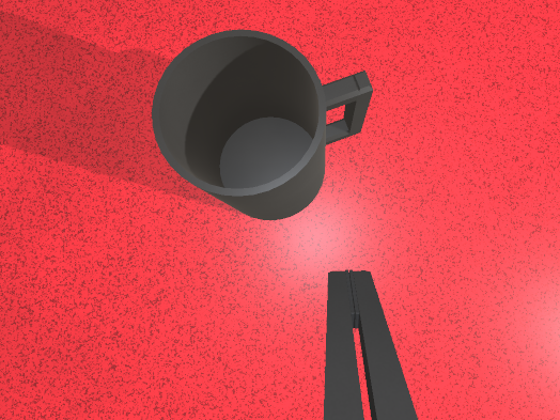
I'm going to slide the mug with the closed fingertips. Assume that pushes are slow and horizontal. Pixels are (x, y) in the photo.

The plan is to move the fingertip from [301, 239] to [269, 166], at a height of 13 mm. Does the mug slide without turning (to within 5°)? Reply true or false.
false
